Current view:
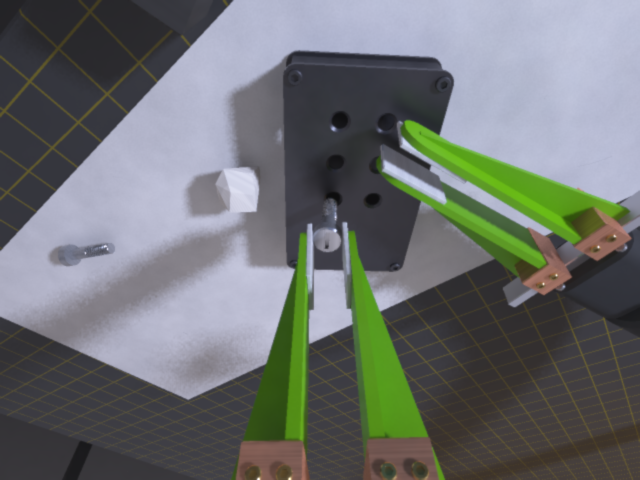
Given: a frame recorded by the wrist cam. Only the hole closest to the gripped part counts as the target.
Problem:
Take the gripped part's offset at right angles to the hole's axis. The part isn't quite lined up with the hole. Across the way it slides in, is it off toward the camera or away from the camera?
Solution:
away

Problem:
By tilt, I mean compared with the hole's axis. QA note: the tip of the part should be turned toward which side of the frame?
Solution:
Left

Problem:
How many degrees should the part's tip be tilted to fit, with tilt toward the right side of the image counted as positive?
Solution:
-4°

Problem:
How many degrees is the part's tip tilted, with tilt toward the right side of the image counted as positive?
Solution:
4°

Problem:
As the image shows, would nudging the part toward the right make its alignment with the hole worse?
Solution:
No

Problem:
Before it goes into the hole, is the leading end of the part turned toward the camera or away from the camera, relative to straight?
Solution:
away
